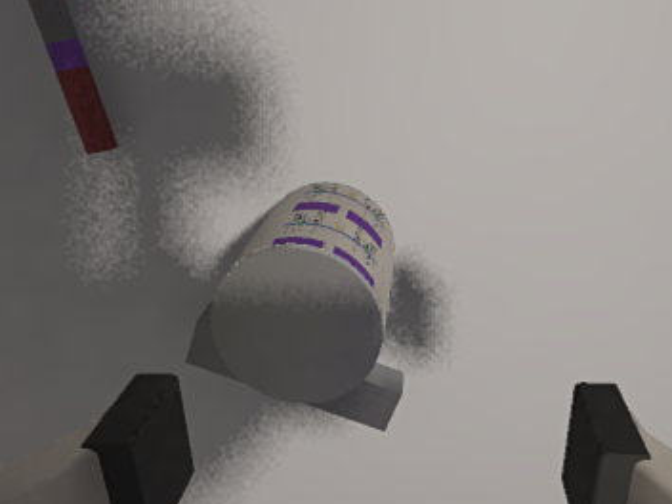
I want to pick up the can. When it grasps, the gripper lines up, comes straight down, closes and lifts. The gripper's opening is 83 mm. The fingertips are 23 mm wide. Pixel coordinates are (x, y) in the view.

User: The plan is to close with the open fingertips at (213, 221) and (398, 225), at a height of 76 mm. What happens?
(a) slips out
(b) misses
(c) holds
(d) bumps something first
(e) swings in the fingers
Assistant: a
